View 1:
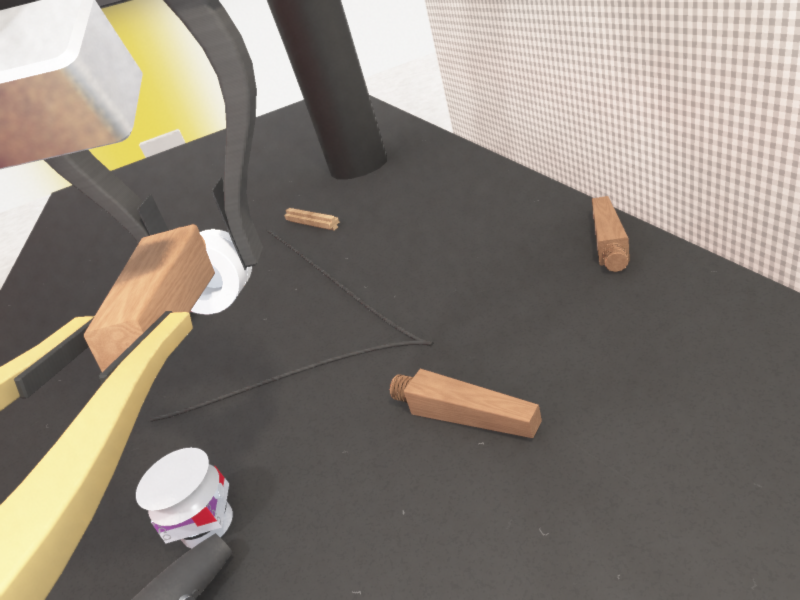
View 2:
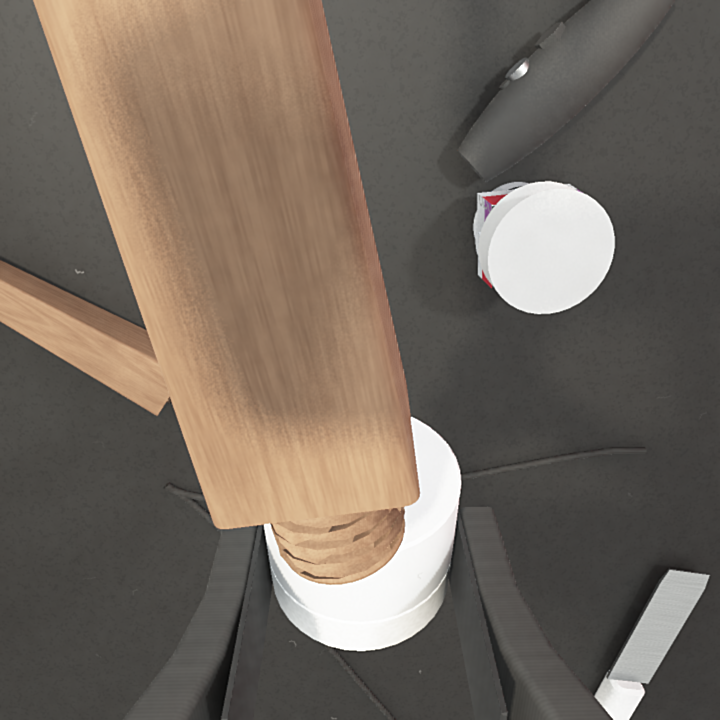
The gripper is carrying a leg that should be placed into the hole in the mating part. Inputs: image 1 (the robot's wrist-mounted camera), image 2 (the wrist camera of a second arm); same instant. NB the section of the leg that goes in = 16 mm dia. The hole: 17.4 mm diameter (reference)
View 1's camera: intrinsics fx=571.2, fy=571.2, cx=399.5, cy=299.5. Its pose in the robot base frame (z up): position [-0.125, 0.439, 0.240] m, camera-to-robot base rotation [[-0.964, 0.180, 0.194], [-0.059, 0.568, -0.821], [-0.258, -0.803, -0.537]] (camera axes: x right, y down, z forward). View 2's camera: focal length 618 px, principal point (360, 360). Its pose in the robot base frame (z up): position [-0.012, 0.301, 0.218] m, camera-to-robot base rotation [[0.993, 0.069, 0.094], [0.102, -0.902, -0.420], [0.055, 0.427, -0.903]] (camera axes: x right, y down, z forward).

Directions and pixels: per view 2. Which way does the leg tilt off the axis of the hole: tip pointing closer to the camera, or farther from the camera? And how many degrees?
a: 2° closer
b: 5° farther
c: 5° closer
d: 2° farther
a

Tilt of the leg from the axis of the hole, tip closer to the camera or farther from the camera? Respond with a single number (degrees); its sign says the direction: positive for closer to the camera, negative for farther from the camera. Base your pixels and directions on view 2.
2

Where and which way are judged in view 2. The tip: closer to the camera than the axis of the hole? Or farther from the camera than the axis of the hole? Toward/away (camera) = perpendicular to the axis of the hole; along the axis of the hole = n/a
Closer

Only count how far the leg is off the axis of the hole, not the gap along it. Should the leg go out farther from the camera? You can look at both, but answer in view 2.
Yes

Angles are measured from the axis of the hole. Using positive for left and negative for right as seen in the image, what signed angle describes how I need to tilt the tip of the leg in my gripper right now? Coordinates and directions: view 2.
9°

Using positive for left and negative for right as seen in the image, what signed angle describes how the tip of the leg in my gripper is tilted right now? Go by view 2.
-9°
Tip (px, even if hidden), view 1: (185, 246)
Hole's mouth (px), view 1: (201, 280)
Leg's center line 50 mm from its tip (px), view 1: (156, 291)
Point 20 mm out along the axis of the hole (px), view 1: (184, 299)
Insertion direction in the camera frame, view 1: [-0.01, -0.38, 0.92]
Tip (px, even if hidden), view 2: (343, 532)
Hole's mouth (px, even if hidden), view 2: (359, 470)
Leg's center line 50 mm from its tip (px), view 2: (225, 102)
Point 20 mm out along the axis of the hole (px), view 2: (357, 363)
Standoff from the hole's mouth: 7.0 mm
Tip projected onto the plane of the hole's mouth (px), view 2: (344, 567)
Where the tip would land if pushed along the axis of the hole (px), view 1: (191, 241)

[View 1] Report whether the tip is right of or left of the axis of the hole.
Left

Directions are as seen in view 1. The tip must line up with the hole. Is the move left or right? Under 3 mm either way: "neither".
neither

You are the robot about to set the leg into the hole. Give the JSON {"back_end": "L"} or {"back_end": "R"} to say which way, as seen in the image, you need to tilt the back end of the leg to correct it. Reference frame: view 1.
{"back_end": "L"}

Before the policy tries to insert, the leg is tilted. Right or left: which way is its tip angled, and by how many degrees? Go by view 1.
Left, 9 degrees

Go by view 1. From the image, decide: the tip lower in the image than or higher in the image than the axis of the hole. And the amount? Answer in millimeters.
Higher, 16.9 mm
